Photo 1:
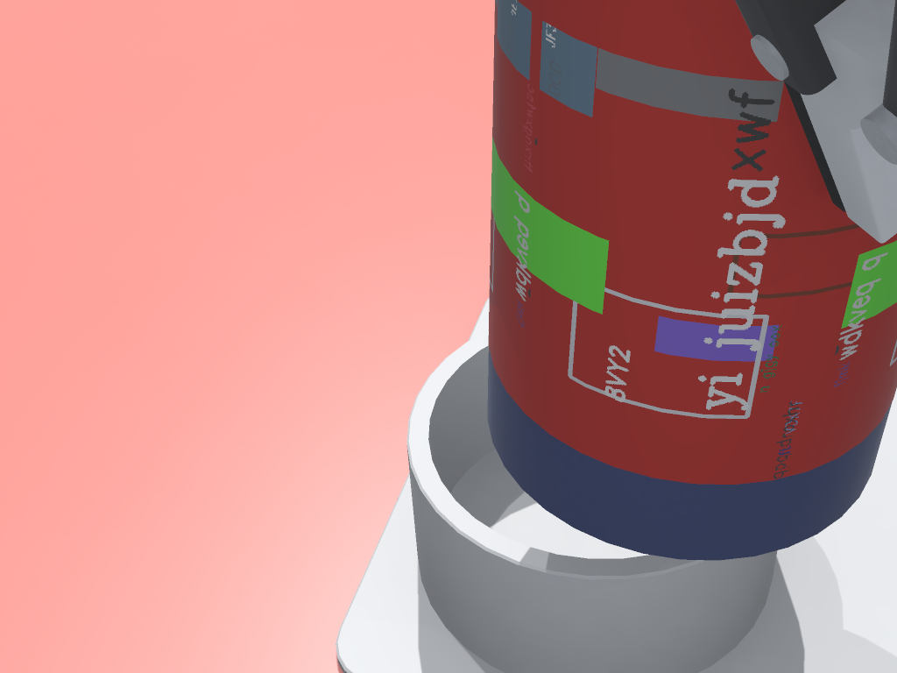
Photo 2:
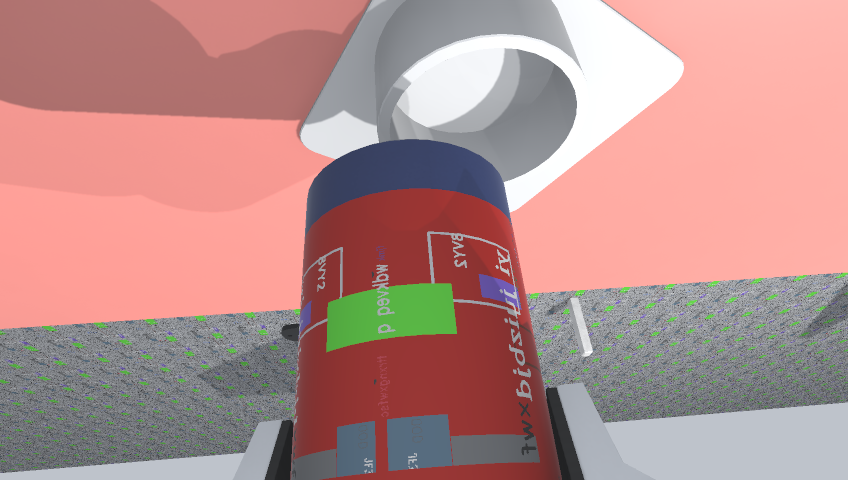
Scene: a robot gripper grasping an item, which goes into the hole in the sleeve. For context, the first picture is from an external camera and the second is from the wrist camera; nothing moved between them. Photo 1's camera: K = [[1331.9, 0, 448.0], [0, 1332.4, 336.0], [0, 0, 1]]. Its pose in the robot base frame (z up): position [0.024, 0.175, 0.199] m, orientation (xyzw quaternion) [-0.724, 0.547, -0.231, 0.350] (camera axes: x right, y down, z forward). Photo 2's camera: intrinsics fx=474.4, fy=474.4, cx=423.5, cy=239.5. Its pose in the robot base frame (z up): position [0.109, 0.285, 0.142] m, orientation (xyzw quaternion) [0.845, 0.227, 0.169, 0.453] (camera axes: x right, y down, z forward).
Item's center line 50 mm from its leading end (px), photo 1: [719, 138]
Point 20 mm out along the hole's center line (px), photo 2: [492, 176]
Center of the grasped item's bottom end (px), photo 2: [406, 200]
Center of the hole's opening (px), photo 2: [482, 129]

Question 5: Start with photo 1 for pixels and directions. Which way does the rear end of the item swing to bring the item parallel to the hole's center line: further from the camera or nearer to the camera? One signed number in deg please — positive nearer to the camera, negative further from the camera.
0.7
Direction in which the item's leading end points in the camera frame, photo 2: [-0.07, -0.87, 0.50]
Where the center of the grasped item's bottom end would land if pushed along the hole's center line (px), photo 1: [667, 530]
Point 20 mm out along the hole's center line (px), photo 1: [600, 342]

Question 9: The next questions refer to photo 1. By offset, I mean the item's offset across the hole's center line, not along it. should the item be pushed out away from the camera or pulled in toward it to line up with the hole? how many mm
pushed out away from the camera, 23 mm

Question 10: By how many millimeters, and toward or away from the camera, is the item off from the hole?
23 mm toward the camera.
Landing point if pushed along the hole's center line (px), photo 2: [402, 139]
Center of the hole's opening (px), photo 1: [597, 427]
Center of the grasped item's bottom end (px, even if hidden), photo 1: [677, 421]
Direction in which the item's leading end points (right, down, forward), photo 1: [0.00, 0.76, 0.65]

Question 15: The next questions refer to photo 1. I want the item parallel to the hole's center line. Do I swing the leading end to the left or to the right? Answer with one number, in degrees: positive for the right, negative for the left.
2.4
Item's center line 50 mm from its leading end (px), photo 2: [418, 367]

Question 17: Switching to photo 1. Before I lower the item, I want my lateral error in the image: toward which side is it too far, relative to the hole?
The right.
